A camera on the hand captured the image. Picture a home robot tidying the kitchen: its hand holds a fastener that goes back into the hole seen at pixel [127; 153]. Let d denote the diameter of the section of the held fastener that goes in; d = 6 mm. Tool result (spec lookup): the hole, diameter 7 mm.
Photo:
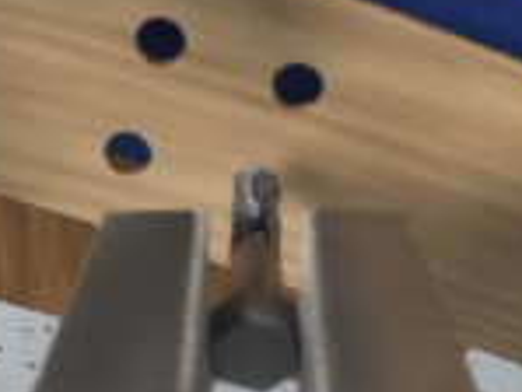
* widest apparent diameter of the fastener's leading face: 44 px
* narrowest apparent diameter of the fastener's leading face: 39 px
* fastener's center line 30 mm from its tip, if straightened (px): (226, 317)
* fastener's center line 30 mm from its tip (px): (255, 316)
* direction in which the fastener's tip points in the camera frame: [0.00, -0.61, 0.79]
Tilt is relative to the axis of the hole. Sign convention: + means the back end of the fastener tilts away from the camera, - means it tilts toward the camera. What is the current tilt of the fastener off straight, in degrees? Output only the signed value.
-2
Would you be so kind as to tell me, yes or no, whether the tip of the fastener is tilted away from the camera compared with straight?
Yes
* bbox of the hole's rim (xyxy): [104, 131, 151, 175]
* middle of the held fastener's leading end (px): (255, 184)
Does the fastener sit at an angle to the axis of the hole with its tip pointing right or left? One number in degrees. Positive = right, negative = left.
-5
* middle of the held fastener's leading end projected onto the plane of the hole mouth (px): (261, 158)
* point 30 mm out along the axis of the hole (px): (72, 268)
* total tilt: 6°
